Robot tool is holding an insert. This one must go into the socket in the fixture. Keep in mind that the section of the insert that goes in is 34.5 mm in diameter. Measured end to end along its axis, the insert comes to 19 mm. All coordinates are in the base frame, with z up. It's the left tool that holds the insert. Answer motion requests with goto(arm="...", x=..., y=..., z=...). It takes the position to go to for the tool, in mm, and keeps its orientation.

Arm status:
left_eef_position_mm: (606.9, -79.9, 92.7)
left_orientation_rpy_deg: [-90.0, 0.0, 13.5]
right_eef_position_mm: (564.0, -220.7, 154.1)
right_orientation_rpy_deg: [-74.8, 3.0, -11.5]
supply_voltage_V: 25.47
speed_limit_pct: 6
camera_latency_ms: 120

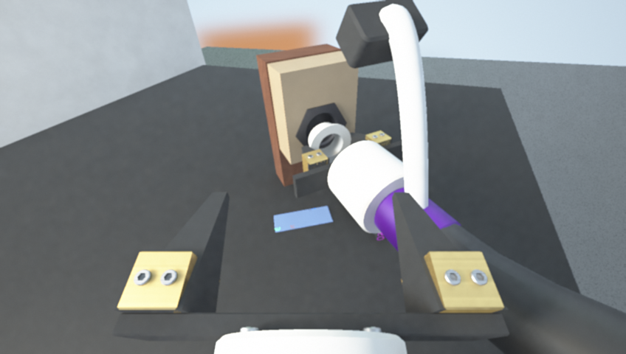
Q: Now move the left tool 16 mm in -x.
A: goto(arm="left", x=590.9, y=-79.9, z=92.7)
